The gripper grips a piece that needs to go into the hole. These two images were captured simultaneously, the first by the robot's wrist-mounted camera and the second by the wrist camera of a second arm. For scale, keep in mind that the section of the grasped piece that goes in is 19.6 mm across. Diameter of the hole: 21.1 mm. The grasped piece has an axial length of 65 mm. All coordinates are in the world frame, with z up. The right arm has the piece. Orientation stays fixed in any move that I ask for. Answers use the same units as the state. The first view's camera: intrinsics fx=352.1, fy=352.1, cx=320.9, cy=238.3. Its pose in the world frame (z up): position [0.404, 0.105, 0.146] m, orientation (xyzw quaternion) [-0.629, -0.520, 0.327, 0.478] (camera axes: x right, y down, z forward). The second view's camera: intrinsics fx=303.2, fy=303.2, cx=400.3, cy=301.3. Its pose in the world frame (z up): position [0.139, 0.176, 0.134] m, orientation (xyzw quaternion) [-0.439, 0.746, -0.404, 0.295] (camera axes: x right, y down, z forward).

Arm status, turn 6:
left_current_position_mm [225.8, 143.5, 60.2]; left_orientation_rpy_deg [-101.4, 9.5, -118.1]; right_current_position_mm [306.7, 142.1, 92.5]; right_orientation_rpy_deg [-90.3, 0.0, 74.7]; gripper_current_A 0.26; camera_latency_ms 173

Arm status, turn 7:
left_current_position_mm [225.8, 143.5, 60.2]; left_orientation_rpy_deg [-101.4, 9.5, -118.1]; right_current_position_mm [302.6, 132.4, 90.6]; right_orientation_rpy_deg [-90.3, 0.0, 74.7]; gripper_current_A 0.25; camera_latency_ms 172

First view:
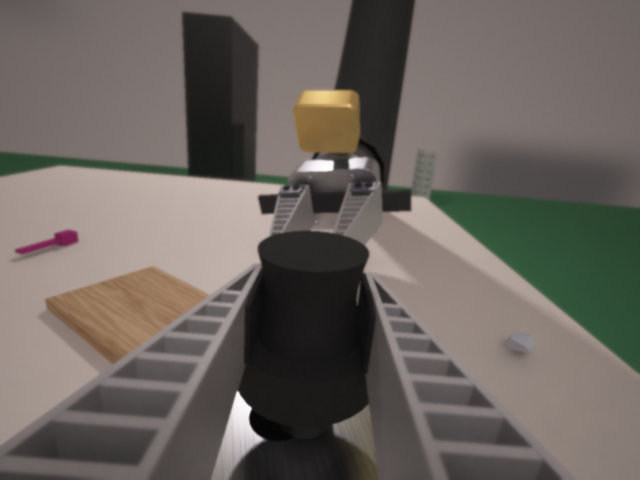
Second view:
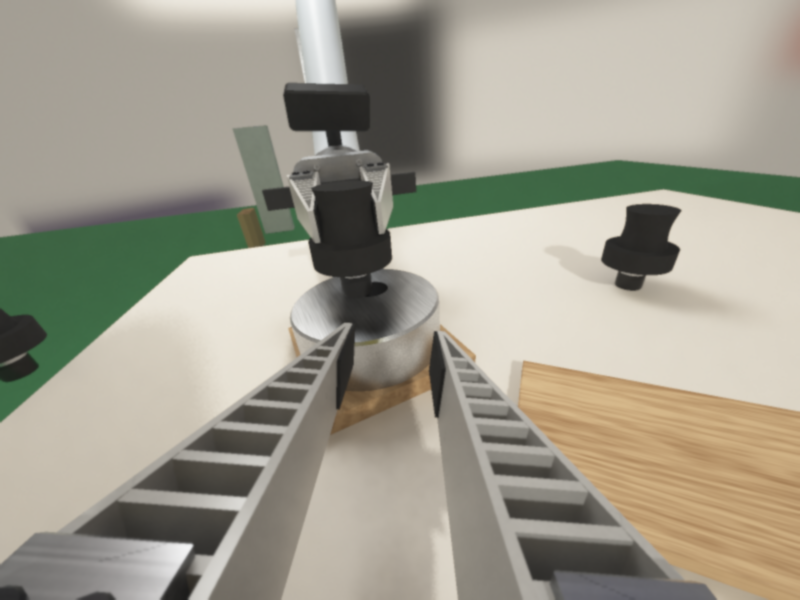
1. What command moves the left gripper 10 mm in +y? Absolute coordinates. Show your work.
Now at [225.8, 143.5, 60.2]
Move by [0.0, 10.0, 0.0]
x: 225.8 + 0.0 = 225.8
y: 143.5 + 10.0 = 153.5
z: 60.2 + 0.0 = 60.2
So: [225.8, 153.5, 60.2]
